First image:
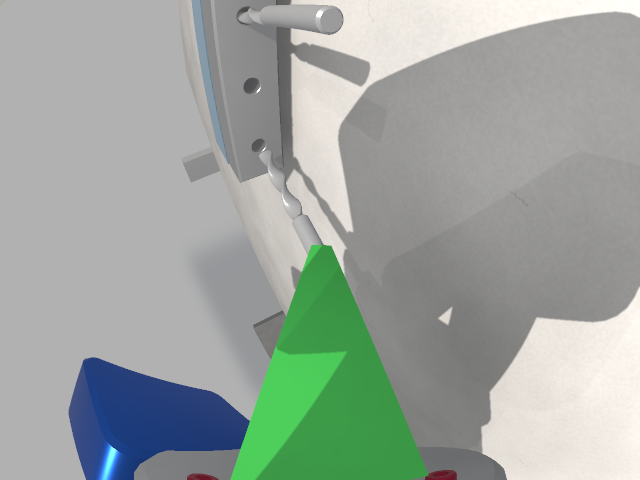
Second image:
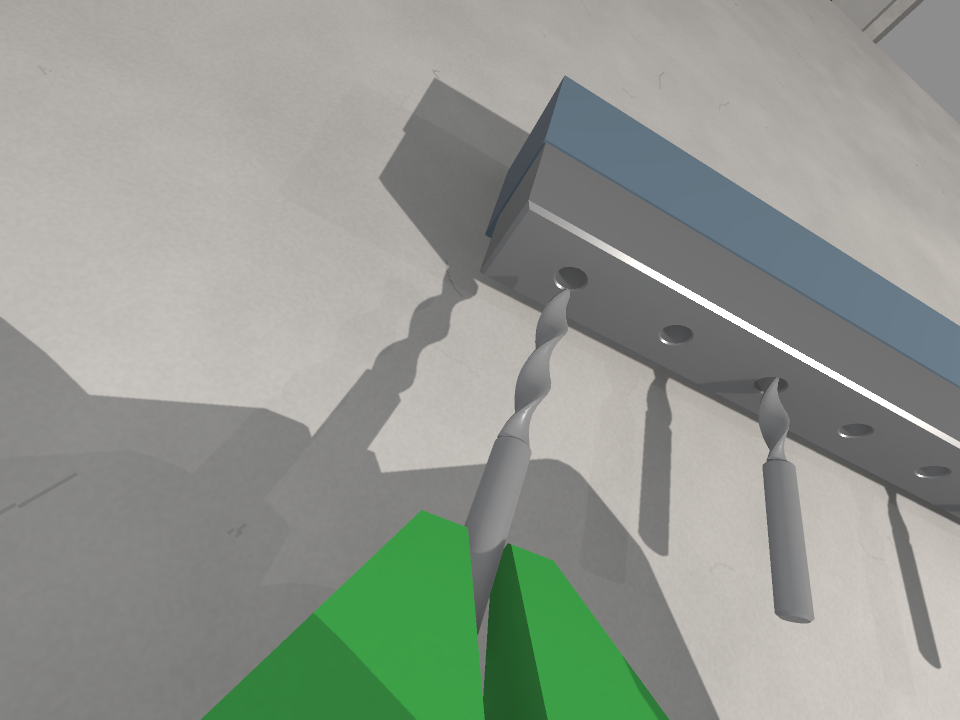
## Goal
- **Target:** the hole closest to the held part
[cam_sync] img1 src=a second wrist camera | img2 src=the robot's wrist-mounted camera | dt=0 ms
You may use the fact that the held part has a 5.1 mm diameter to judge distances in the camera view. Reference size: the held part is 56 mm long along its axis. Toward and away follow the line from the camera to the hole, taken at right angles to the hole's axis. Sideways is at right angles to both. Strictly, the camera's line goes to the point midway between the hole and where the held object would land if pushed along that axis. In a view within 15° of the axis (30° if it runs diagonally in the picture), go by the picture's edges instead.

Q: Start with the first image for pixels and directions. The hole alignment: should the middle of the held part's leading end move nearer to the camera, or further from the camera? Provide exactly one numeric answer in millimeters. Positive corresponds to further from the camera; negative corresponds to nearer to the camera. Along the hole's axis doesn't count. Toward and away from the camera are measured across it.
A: -1
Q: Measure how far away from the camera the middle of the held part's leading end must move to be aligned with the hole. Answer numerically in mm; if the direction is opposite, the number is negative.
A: -1
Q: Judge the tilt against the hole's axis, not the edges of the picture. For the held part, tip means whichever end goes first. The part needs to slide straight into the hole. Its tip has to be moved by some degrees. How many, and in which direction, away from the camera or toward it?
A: 4.0 degrees, away from the camera.
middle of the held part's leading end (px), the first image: [265, 153]
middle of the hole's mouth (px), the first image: [259, 146]
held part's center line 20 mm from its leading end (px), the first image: [285, 192]
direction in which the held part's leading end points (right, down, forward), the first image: [-0.43, -0.79, 0.42]
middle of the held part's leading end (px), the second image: [561, 299]
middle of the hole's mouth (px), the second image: [570, 279]
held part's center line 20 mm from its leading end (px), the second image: [533, 384]
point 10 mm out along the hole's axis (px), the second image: [562, 322]
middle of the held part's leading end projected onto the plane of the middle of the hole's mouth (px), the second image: [565, 279]
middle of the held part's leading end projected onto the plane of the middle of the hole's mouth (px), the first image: [260, 147]
